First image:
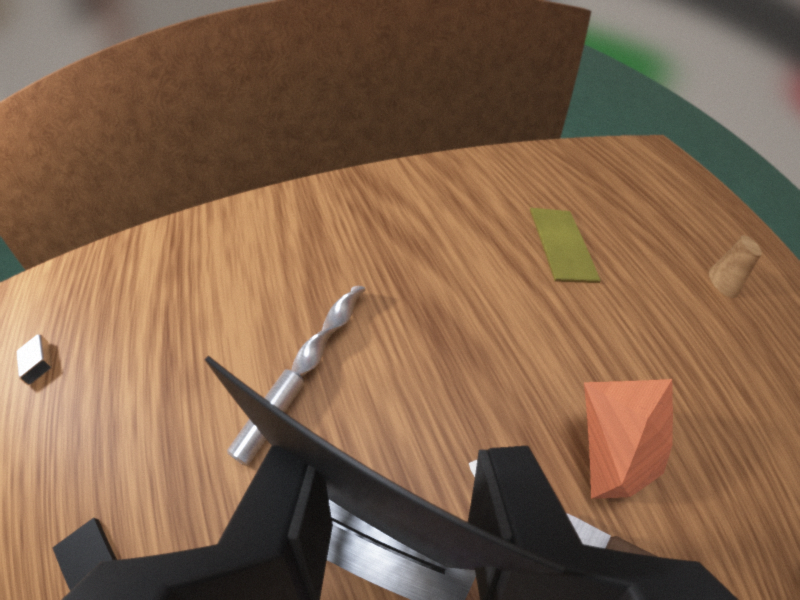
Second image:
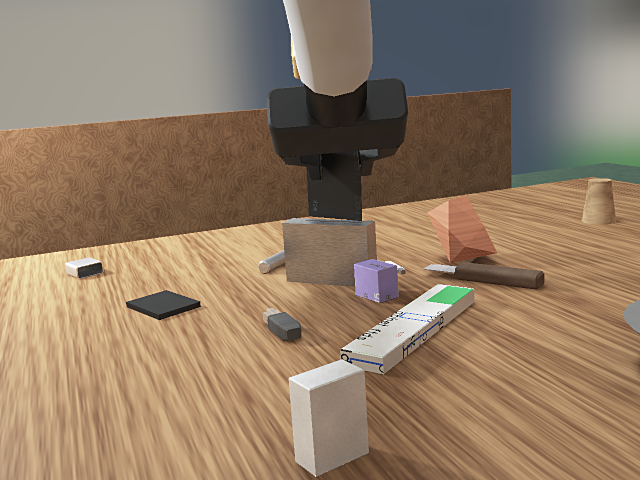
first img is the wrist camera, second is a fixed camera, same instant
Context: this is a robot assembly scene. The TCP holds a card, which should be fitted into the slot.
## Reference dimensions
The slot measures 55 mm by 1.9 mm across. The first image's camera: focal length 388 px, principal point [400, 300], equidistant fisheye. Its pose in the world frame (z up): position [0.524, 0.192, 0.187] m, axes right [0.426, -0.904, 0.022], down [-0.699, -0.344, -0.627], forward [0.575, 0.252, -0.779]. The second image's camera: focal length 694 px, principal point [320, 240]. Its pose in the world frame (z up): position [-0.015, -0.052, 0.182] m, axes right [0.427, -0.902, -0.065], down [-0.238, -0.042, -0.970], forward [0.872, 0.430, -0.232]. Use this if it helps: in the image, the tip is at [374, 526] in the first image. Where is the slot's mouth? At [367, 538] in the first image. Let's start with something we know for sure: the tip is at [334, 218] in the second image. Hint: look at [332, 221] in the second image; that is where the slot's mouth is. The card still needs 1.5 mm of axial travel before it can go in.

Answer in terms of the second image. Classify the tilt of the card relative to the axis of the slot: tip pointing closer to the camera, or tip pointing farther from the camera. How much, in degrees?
1 degree farther

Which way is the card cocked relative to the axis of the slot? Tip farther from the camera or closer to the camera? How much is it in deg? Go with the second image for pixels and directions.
1 degree farther

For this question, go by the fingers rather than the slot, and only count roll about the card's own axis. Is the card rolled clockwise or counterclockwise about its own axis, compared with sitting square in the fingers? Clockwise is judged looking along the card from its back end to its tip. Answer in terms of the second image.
clockwise

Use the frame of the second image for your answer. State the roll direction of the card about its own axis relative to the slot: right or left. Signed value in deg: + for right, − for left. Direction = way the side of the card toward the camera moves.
-5

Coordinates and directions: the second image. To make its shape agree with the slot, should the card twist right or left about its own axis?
right

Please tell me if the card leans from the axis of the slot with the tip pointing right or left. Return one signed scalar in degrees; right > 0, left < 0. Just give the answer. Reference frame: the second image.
-1

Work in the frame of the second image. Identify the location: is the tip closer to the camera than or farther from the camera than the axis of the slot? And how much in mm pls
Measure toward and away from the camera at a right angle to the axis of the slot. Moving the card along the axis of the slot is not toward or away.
4 mm farther

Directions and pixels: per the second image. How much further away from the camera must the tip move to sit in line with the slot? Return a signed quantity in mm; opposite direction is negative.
-4
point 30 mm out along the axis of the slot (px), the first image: [361, 531]
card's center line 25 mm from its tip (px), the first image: [373, 519]
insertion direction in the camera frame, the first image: [-0.02, 0.63, 0.78]
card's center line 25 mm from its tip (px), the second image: [333, 190]
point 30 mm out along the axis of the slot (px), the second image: [330, 187]
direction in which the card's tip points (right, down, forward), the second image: [0.04, 0.97, 0.25]
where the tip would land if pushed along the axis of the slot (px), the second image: [335, 220]
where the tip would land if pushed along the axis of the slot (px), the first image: [374, 526]
